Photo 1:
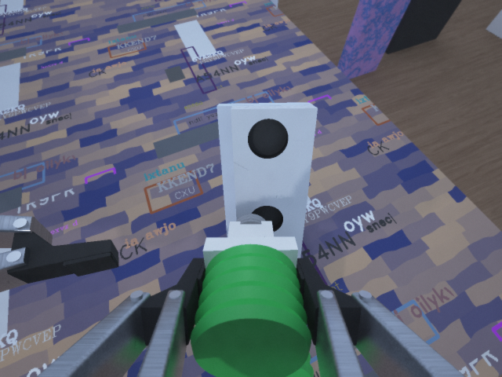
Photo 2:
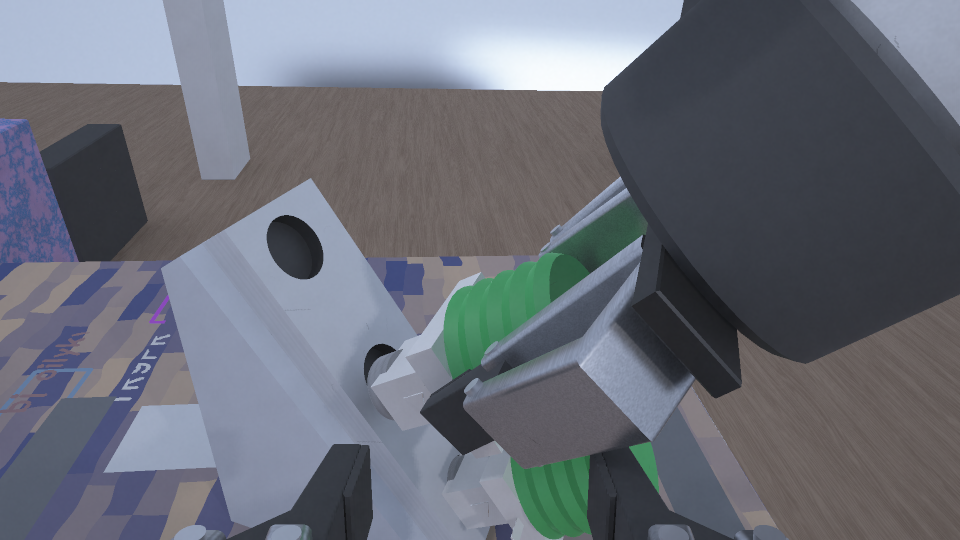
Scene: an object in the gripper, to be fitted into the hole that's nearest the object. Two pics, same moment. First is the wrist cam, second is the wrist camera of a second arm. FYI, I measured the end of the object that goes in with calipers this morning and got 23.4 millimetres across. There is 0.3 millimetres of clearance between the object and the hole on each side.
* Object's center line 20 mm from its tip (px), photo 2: (433, 374)
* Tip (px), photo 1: (251, 227)
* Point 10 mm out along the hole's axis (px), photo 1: (267, 228)
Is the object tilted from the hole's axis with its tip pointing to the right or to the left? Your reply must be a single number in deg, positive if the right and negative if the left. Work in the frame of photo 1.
0
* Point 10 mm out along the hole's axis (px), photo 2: (406, 368)
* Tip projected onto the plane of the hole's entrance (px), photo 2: (374, 393)
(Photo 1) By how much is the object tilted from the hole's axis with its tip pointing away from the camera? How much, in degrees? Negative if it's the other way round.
0
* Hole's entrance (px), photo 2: (387, 374)
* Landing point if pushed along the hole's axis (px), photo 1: (251, 220)
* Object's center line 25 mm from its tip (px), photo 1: (251, 253)
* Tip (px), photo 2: (390, 388)
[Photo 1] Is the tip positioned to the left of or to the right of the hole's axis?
Left
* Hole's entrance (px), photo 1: (266, 220)
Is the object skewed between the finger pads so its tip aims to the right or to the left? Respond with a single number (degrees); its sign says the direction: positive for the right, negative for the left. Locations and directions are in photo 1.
0
